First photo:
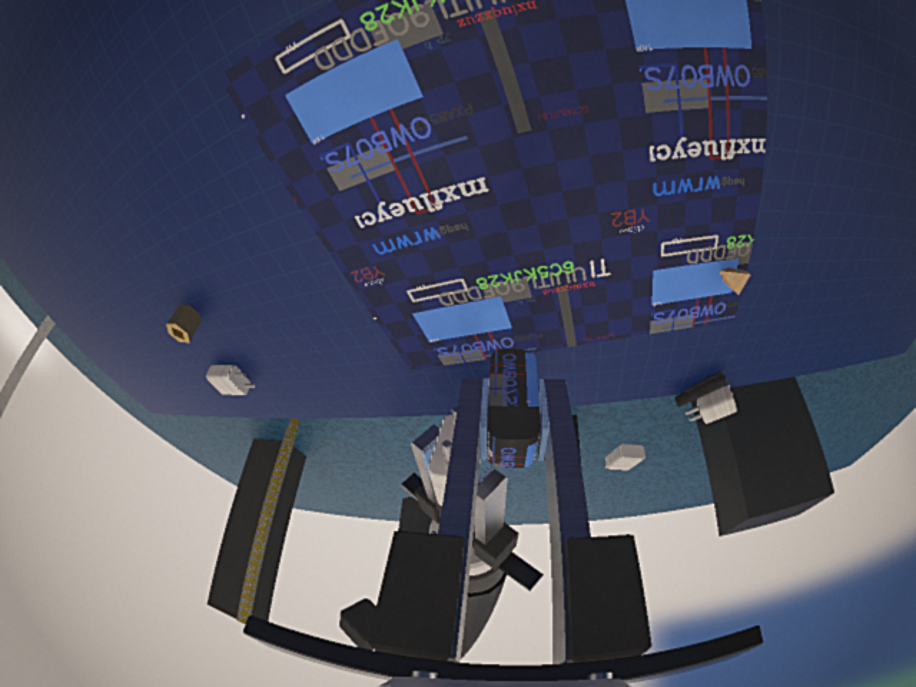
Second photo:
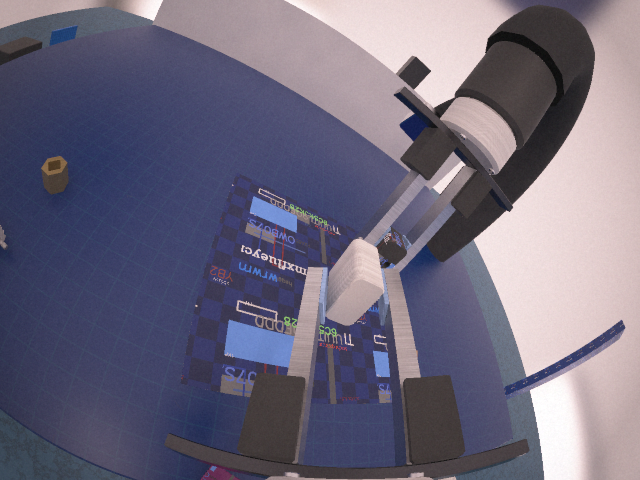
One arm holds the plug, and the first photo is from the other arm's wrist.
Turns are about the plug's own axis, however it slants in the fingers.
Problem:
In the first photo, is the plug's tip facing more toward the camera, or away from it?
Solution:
Toward
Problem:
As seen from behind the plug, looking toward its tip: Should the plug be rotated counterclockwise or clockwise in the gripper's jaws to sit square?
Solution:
Counterclockwise
